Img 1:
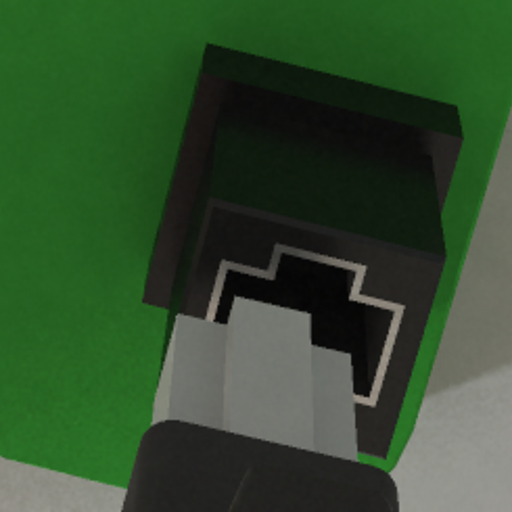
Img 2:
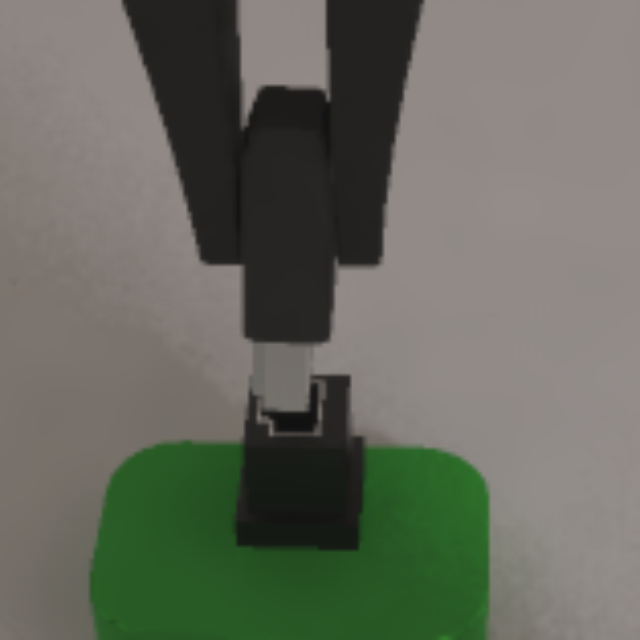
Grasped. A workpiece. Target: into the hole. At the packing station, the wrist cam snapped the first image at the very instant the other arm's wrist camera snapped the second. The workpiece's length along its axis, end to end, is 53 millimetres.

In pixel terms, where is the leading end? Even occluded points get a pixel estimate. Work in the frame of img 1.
[252, 374]
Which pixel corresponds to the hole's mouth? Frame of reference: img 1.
[298, 333]
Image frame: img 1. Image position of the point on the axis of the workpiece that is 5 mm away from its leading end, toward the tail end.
[251, 422]
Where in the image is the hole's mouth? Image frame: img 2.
[297, 408]
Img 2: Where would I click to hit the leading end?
[289, 387]
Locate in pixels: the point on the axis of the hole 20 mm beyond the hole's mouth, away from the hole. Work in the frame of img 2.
[292, 314]
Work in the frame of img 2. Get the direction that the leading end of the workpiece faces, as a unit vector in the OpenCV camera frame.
[0.03, 0.75, 0.66]
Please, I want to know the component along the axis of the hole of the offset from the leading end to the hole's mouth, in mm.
7.5 mm
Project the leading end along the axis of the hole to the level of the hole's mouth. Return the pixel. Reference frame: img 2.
[291, 422]
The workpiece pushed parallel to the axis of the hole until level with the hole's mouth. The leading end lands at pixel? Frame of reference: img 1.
[255, 313]
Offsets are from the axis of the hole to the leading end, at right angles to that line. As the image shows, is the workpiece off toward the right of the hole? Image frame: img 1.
No
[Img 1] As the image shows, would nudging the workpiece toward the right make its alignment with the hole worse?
No
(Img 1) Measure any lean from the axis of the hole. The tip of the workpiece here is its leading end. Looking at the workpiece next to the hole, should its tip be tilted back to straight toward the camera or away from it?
Its tip should be tilted back away from the camera.
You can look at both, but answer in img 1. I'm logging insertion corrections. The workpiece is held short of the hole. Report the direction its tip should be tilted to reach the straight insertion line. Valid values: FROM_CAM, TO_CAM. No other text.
FROM_CAM
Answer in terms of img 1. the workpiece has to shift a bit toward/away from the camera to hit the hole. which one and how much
away, 1.4 mm
